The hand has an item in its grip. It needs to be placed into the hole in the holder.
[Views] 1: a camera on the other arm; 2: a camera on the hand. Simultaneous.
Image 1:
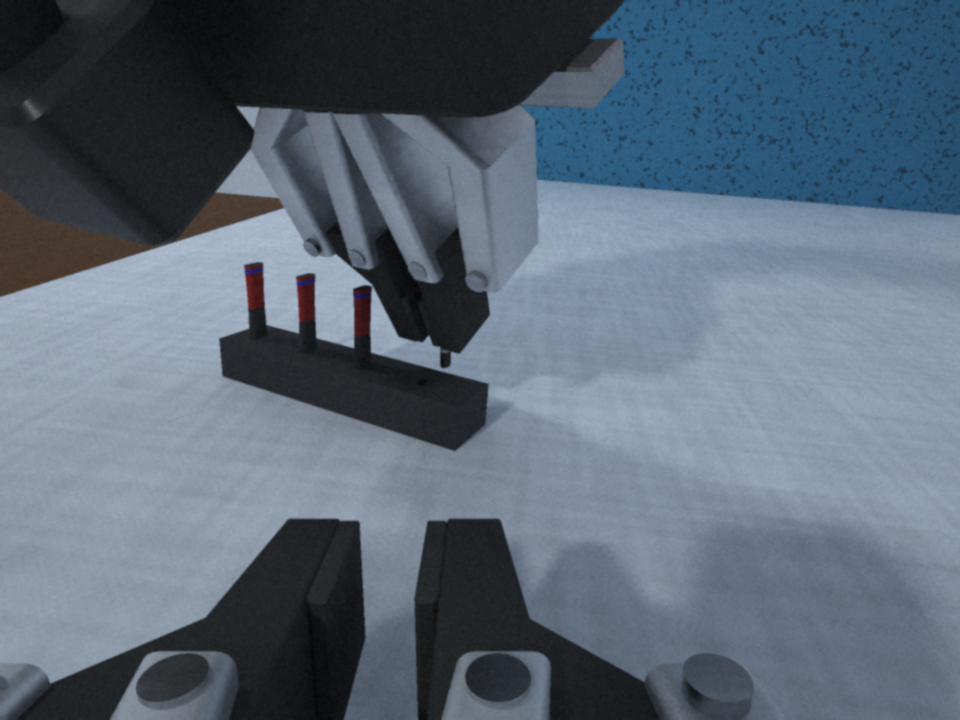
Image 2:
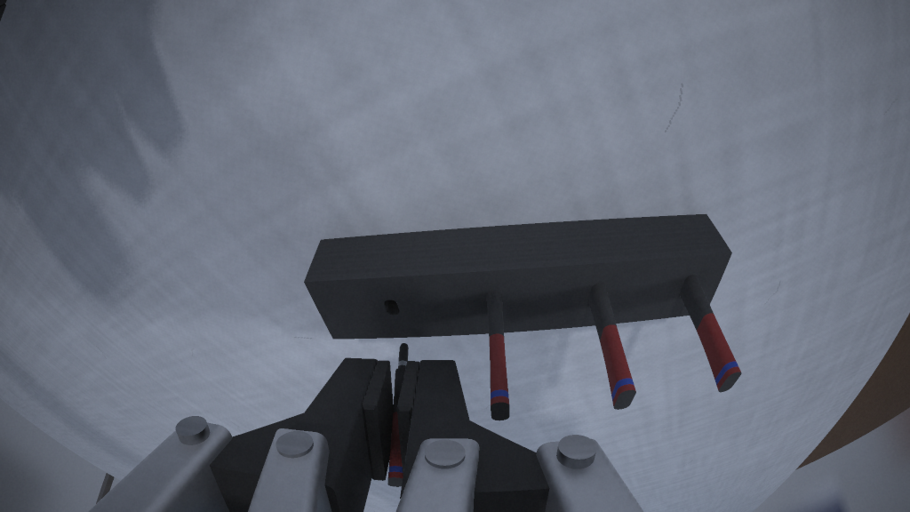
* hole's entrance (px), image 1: (421, 381)
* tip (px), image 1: (445, 367)
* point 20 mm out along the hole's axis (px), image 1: (424, 306)
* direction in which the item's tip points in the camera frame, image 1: [-0.05, 0.94, 0.33]
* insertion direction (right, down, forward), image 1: [-0.07, 0.93, 0.37]
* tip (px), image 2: (404, 346)
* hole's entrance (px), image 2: (391, 307)
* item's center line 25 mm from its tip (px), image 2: (396, 465)
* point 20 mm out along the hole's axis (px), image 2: (376, 406)
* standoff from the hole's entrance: 0.2 mm
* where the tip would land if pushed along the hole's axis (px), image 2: (404, 346)
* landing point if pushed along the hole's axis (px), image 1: (445, 367)

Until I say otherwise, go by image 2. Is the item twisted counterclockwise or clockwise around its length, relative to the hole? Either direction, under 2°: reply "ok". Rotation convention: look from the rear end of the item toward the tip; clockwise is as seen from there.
clockwise

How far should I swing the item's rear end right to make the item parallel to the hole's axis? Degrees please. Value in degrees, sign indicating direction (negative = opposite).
-2

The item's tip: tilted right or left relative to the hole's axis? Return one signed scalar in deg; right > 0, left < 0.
-2

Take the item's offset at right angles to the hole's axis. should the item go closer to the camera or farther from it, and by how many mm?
closer to the camera, 11.4 mm

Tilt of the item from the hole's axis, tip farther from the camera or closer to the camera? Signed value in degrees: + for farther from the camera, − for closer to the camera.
0

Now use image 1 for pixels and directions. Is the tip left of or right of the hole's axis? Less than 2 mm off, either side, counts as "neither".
right

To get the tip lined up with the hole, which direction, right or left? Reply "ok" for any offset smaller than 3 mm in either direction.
left
